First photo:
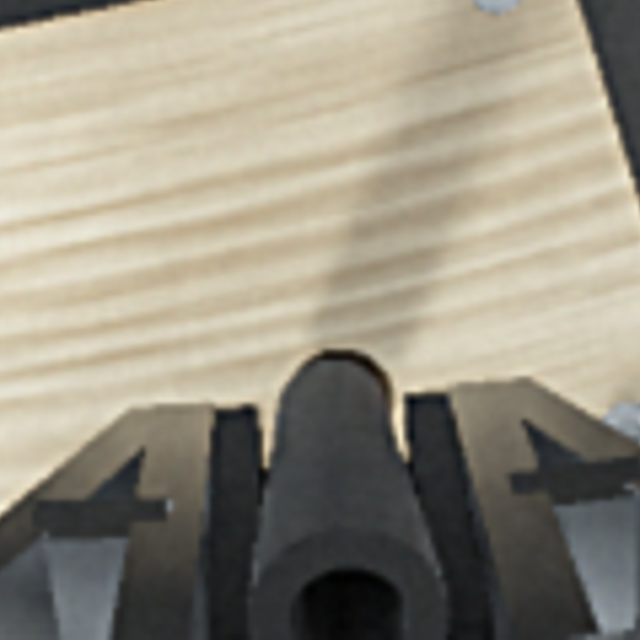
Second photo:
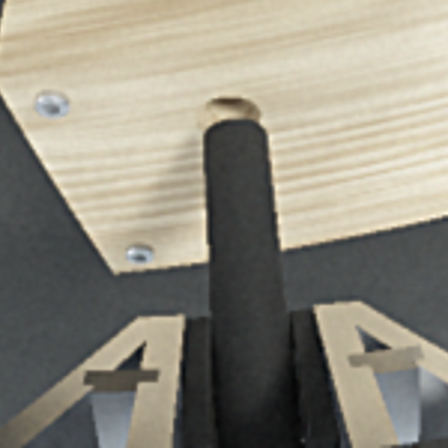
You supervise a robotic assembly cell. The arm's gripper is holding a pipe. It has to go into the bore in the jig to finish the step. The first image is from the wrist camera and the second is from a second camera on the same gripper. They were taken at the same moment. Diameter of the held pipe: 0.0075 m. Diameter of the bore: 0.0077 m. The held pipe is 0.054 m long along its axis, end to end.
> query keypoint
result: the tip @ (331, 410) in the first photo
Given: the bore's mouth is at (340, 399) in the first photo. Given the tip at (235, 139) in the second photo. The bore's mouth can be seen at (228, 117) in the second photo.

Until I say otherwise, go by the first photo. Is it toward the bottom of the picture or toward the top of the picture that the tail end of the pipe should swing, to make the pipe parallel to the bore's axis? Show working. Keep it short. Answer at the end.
Tip at (331, 410)
50 mm back along its center line: (346, 590)
If it were straight, that would be at (337, 520)
The difference has a component of 70.3 px toward the bottom of the picture
At about 22.84 px/mm, that's 70.3 / 22.84 = 3.1 mm
Its tail end leans asin(3.1 / 50) = 4° that way, so its tip points toward the top of the picture
So: up

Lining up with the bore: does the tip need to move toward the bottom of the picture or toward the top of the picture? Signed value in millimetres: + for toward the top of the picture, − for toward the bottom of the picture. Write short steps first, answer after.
Tip at (331, 410), bore at (340, 399)
Gap along the axis ≈ 3.7 mm
Pushed straight in, it lands at (331, 405)
Its miss has a component of 6.1 px toward the bottom of the picture
Scale that way ≈ 13.25 px/mm
Offset = 6.1 / 13.25 = 0.5 mm
So: +0.5

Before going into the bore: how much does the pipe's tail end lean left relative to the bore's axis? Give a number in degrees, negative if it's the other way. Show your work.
Tip at (331, 410)
50 mm back along its center line: (346, 590)
If it were straight, that would be at (337, 520)
The difference has a component of 9.2 px right
At about 25.43 px/mm, that's 9.2 / 25.43 = 0.4 mm
Its tail end leans asin(0.4 / 50) = 0° that way
So: 0
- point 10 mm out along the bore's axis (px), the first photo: (341, 412)
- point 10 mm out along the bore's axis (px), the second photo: (233, 185)
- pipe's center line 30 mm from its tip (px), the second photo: (253, 367)
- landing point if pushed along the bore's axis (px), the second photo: (233, 114)
